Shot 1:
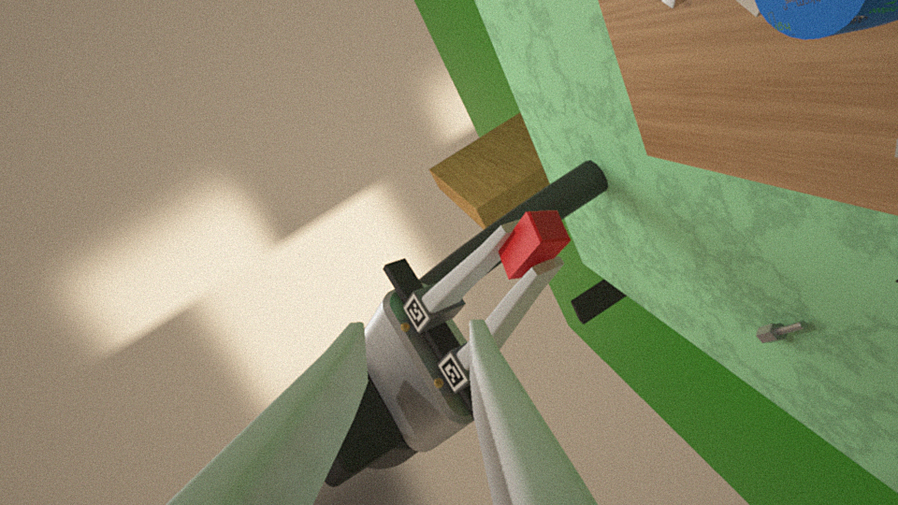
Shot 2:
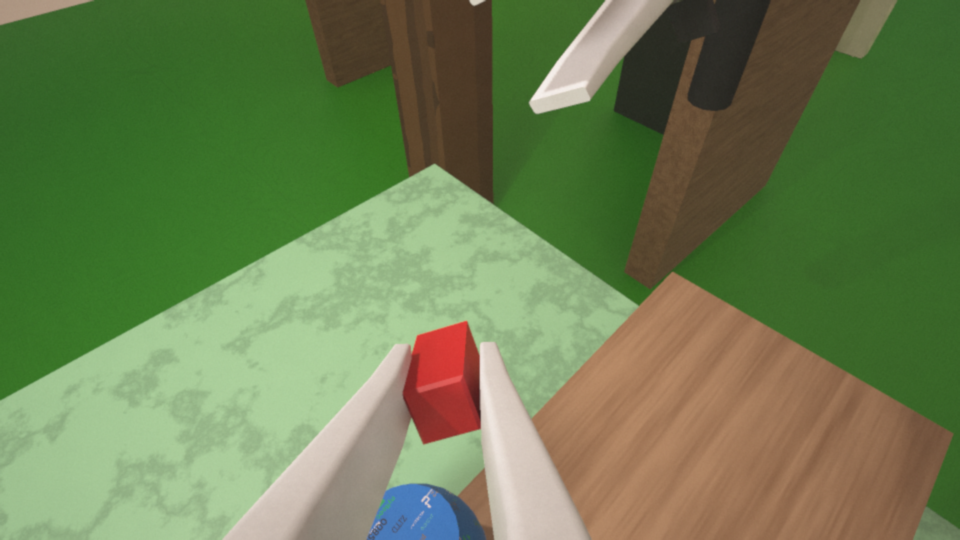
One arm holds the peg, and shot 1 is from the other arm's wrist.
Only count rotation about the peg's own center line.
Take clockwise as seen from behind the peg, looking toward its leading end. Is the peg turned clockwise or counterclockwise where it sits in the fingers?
Counterclockwise
